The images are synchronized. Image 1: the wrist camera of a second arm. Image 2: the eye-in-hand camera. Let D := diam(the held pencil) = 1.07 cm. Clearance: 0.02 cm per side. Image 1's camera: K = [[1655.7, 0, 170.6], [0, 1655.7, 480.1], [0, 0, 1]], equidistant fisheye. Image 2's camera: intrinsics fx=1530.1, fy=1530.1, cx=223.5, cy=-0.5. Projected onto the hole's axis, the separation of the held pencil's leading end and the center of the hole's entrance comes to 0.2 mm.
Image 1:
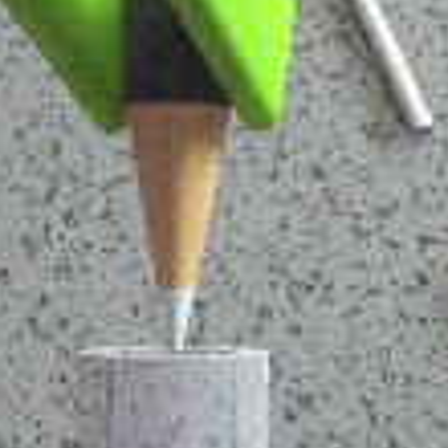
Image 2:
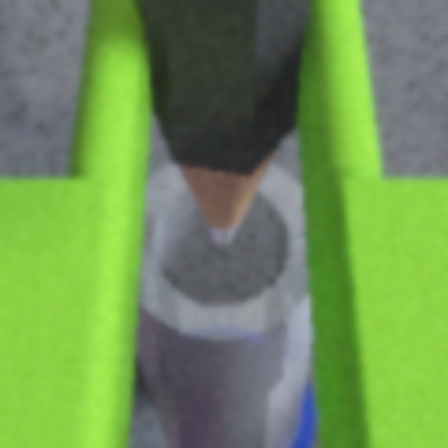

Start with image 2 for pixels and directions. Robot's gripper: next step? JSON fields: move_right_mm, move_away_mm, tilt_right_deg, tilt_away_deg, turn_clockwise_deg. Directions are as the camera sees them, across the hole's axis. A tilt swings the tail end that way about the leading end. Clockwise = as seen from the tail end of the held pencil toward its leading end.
{"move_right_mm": -0.1, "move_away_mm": -0.2, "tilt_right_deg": 0, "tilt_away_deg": 0, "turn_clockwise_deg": 0}
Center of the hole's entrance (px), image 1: [172, 351]
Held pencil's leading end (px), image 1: [174, 349]
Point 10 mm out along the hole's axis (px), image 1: [173, 235]
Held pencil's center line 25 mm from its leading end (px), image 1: [178, 61]
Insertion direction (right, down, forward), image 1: [-0.01, 0.99, 0.14]
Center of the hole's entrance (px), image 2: [221, 242]
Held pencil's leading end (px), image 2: [222, 239]
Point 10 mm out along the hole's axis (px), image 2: [221, 187]
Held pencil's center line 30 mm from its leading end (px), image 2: [224, 44]
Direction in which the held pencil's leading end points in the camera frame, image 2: [0.00, 0.55, 0.83]
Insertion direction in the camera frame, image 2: [0.00, 0.55, 0.84]
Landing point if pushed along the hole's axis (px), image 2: [222, 240]
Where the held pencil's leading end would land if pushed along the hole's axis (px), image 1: [174, 351]
